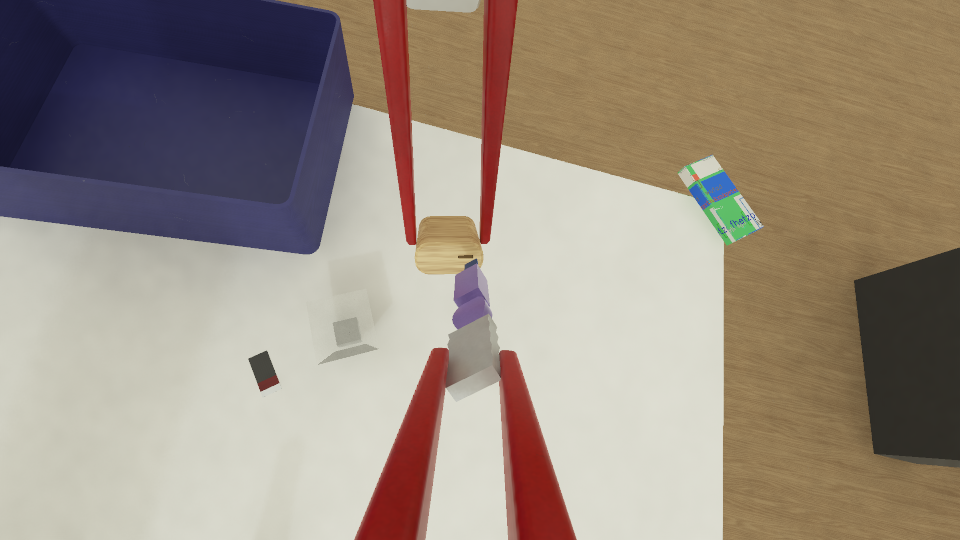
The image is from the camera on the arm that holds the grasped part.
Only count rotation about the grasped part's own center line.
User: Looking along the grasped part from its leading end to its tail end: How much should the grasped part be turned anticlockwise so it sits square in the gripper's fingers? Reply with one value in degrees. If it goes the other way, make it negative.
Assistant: 32
